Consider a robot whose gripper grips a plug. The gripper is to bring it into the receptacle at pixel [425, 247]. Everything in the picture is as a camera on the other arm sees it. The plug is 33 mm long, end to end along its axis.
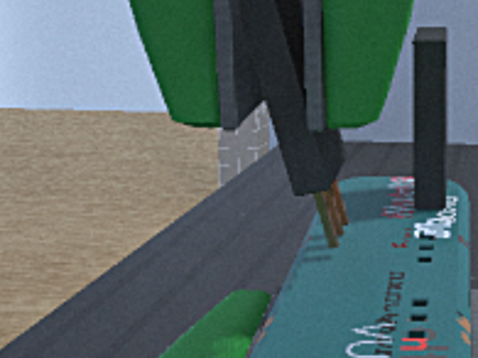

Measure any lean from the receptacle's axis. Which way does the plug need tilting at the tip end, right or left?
Left

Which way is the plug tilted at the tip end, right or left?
Right

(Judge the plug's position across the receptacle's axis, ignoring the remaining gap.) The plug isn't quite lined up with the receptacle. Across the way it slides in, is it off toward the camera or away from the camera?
away

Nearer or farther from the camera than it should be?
farther

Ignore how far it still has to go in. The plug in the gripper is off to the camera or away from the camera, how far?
Away from the camera, 1.4 mm.

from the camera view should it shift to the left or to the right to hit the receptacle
to the right

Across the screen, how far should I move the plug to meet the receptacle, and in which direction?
10.9 mm to the right
